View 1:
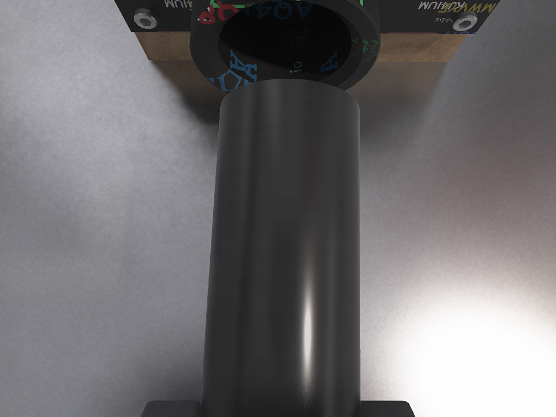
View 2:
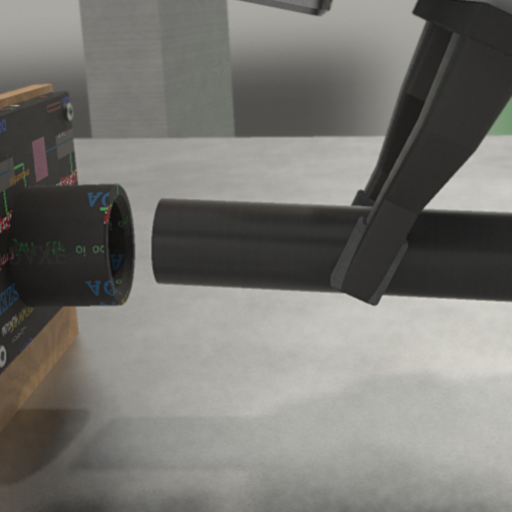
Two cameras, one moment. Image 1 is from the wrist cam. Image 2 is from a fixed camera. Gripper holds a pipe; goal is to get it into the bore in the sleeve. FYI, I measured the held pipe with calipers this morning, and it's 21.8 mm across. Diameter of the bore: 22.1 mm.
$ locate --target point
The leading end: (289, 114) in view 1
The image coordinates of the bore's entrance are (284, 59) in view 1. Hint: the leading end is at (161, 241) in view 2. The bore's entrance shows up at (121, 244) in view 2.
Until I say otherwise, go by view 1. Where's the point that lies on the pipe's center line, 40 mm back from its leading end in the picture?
(280, 382)
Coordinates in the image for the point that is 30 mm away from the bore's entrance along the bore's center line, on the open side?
(285, 238)
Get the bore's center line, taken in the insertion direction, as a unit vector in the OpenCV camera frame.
[0.00, -0.97, 0.24]
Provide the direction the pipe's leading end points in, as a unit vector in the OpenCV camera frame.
[0.04, -0.98, 0.17]
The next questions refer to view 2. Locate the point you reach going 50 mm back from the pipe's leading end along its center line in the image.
(359, 250)
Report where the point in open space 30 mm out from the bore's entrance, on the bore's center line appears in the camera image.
(238, 241)
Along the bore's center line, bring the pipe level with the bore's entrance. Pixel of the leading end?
(121, 242)
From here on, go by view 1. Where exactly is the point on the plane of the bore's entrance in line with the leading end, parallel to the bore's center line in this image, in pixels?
(289, 58)
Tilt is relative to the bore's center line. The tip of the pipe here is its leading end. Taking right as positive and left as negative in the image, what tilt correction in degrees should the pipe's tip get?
-2°
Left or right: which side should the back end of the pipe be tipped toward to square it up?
Right
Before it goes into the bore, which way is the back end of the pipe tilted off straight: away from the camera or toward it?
The back end is tilted 4° away from the camera.
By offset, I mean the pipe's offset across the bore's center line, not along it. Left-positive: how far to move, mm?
0.7 mm
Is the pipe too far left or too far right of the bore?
right
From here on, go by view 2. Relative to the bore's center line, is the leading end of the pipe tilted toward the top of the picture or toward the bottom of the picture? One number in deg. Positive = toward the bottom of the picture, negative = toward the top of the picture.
-4
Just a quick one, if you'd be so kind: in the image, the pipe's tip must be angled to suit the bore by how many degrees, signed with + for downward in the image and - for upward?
+4°
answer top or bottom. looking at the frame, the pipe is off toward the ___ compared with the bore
top
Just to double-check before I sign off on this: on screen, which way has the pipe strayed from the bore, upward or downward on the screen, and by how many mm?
Upward, 0.7 mm
